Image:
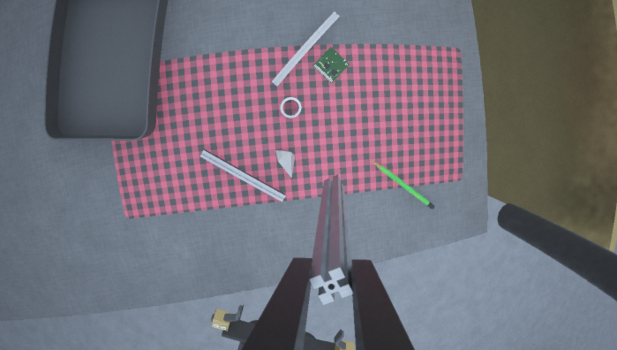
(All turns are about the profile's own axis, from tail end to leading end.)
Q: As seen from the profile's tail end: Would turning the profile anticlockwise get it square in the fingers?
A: No
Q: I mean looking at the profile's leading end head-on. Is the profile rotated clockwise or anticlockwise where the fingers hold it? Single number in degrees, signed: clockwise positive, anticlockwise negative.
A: 26.0
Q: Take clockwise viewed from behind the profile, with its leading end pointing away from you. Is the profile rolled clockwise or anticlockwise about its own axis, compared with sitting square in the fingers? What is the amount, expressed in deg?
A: Anticlockwise, 26.0°
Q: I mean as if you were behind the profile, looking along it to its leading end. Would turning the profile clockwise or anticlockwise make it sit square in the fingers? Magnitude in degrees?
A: Clockwise, 26.0°
